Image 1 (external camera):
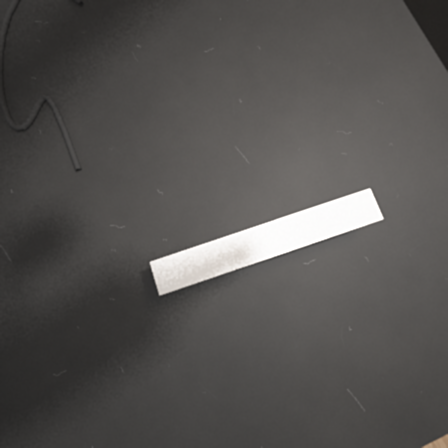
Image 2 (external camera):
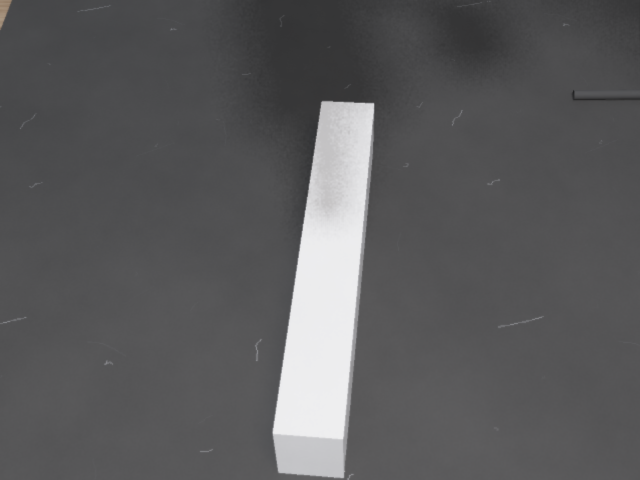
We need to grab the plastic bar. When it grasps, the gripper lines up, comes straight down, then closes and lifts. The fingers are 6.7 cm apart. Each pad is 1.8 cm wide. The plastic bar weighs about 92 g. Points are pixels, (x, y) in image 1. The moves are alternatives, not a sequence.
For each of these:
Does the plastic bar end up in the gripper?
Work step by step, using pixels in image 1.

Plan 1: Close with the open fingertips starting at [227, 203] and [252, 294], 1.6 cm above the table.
Way in: clear.
The fingers overlap it by 1.2 cm from their tips.
Width at the pads: 2.2 cm
Once gripped, the pads press on it head-on.
Weight: about 92 g
Center of mass: [264, 241], 1.9 cm horizontally from the middle of where it's gripped
The pads can hold that.
Answer: Yes

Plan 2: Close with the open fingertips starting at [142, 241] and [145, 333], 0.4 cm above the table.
Way in: clear.
Between the pads: nothing. They close 0.3 cm to the side of it.
Answer: No

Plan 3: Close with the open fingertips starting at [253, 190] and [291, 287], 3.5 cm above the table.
Way in: clear.
Between the pads: nothing. They close 0.6 cm short of it.
Answer: No

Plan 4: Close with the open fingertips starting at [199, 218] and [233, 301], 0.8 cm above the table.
Way in: clear.
The fingers overlap it by 2.1 cm from their tips.
Width at the pads: 2.3 cm
Once gripped, the pads press on it head-on.
Weight: about 92 g
Center of mass: [264, 241], 3.8 cm horizontally from the middle of where it's gripped
The pads can hold that.
Answer: Yes

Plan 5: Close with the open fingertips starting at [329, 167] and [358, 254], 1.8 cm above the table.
Way in: clear.
The fingers overlap it by 1.1 cm from their tips.
Width at the pads: 2.3 cm
Once gripped, the pads press on it about 5° from head-on.
Weight: about 92 g
Center of mass: [264, 241], 6.2 cm horizontally from the middle of where it's gripped
The pads can hold that.
Answer: Yes

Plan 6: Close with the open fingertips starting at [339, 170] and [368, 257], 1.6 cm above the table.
Way in: clear.
The fingers overlap it by 1.2 cm from their tips.
Width at the pads: 2.2 cm
Once gripped, the pads press on it head-on.
Weight: about 92 g
Center of mass: [264, 241], 6.9 cm horizontally from the middle of where it's gripped
The pads can hold that.
Answer: Yes
